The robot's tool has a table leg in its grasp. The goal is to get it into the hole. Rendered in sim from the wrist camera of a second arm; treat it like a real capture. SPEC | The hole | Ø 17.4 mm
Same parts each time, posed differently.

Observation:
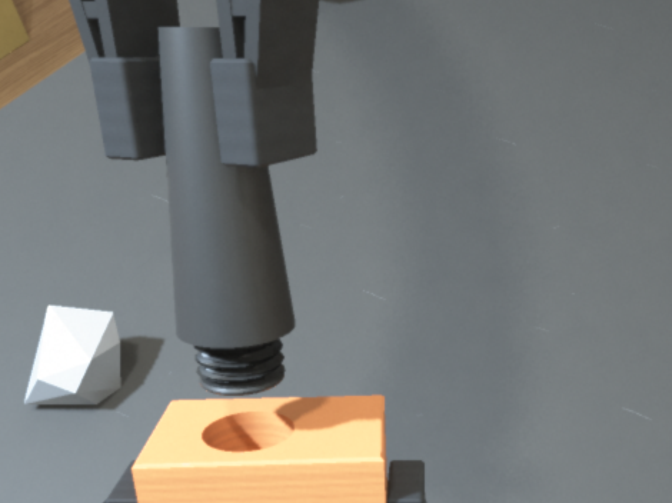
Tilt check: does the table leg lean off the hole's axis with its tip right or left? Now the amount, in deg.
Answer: 0°
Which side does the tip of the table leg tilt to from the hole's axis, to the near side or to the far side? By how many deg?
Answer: 0°
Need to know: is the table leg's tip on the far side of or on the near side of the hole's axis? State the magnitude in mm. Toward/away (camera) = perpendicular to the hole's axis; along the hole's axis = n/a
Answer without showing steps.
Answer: 0.0 mm
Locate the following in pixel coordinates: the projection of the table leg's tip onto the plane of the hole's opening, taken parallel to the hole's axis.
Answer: (248,430)
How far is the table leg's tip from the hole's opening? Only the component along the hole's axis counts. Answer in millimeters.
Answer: 10.5 mm

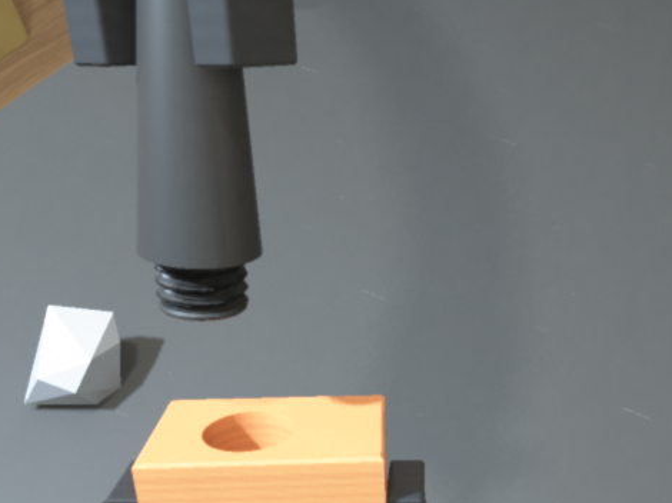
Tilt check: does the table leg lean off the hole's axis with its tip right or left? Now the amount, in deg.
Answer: 4° left
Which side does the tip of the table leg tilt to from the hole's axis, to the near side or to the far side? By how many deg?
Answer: 3° to the far side
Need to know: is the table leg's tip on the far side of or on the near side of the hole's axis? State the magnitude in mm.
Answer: 2.8 mm to the far side
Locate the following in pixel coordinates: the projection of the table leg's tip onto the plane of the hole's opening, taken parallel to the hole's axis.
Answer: (219,427)
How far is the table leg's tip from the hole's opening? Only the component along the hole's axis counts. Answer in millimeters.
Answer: 24.1 mm

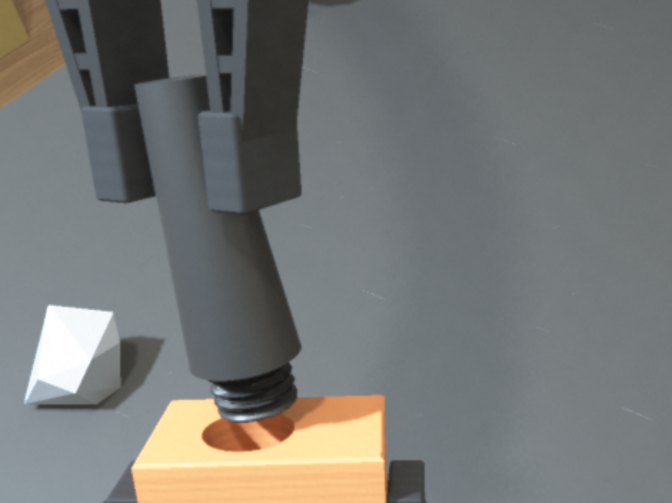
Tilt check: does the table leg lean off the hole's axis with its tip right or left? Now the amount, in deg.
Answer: 7° right
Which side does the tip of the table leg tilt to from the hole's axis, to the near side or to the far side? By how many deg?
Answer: 0°
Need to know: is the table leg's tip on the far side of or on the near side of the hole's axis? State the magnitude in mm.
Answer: 3.4 mm to the far side
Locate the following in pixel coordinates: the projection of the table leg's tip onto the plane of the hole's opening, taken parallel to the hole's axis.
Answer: (260,421)
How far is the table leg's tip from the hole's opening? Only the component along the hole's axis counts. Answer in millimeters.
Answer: 3.6 mm

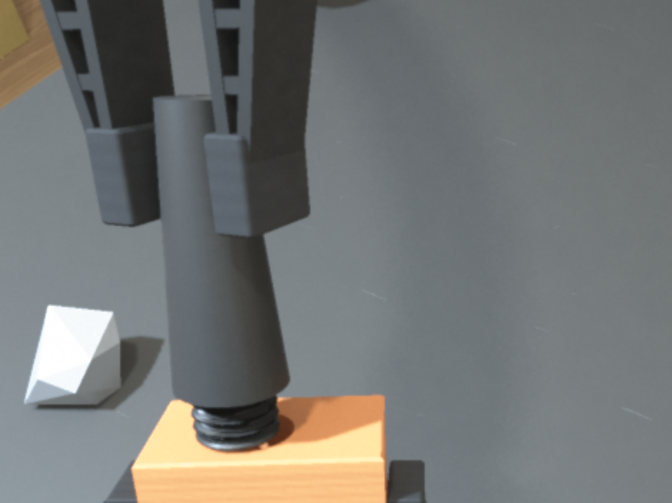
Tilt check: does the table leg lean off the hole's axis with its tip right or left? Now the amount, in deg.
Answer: 0°
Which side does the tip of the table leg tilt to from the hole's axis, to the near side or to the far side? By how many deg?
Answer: 0°
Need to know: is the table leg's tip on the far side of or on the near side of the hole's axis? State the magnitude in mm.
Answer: 2.0 mm to the near side
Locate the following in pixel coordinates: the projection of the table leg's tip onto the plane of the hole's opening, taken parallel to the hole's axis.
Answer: (238,436)
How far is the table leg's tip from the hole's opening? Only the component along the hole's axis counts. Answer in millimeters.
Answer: 0.7 mm

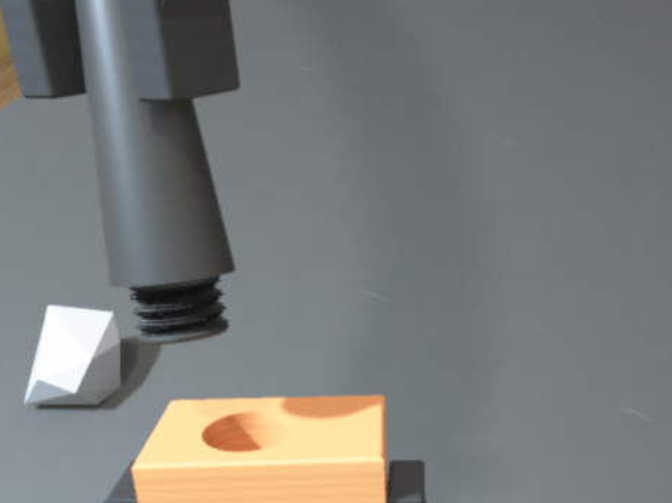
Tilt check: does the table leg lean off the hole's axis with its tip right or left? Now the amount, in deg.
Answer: 3° right
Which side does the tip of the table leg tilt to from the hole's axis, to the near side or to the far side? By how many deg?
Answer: 10° to the near side
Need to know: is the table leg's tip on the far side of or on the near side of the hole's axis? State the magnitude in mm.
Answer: 0.4 mm to the near side
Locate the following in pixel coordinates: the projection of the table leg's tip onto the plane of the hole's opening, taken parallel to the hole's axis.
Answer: (199,437)
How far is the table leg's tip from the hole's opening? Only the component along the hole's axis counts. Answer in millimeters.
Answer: 20.3 mm

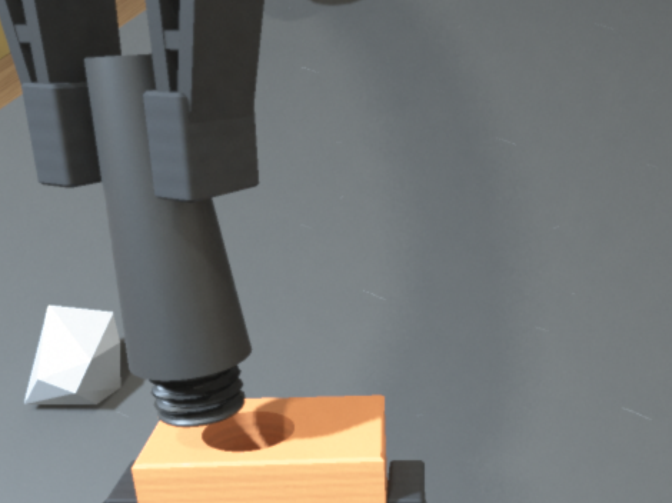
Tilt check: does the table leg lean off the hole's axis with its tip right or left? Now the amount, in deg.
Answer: 3° right
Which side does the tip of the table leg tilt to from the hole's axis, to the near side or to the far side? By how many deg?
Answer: 1° to the near side
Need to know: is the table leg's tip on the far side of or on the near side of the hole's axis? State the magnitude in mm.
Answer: 3.1 mm to the near side
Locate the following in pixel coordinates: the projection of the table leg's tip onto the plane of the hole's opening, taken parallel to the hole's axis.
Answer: (207,443)
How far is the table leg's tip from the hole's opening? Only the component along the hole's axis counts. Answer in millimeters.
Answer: 6.8 mm

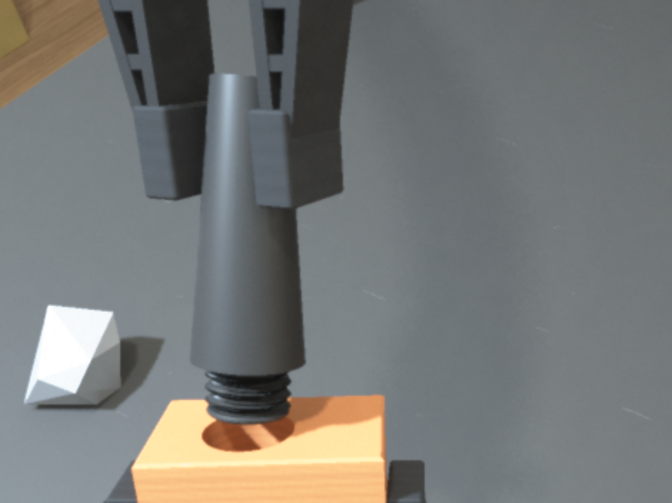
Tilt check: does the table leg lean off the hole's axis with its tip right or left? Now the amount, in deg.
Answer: 6° left
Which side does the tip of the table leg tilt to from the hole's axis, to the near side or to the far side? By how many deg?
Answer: 6° to the near side
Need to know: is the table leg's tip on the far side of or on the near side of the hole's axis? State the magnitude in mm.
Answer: 0.5 mm to the far side
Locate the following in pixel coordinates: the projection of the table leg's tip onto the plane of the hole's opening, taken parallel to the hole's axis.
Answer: (250,429)
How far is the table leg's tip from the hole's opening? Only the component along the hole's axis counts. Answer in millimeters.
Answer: 3.5 mm

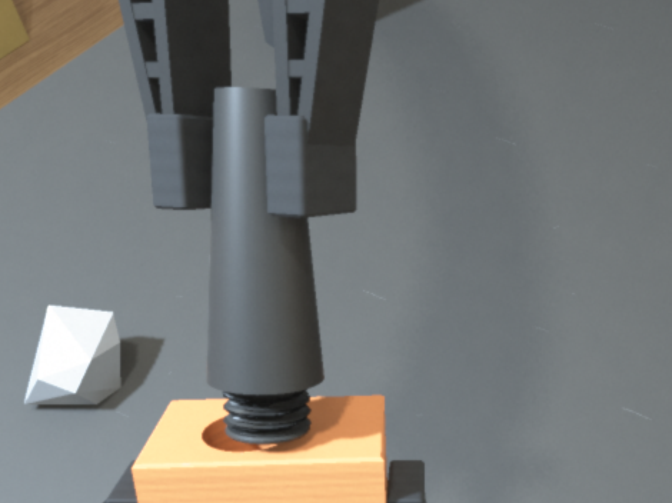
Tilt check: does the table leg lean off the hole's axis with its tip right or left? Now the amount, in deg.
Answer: 4° left
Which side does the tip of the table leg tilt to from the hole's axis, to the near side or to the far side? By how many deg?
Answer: 7° to the near side
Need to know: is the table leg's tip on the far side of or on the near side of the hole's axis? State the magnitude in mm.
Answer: 4.8 mm to the near side
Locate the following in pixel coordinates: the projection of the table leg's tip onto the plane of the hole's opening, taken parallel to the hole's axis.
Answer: (269,439)
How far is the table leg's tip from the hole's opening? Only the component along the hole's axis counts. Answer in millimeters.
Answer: 1.7 mm
